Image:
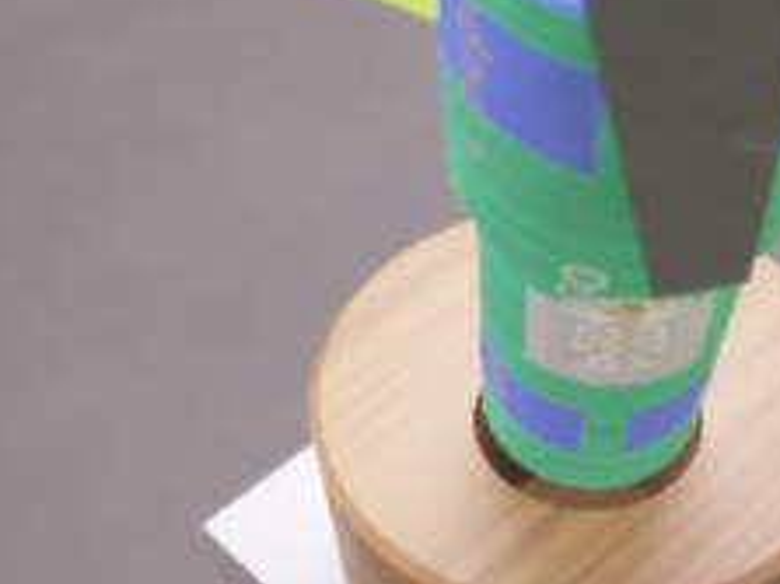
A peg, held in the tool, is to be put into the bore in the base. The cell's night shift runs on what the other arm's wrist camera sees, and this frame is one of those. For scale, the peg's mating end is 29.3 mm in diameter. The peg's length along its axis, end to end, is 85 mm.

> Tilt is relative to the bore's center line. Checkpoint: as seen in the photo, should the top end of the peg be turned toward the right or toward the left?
left

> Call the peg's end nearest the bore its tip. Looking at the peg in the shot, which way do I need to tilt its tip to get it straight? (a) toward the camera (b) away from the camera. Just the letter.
a

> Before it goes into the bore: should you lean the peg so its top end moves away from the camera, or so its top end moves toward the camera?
away
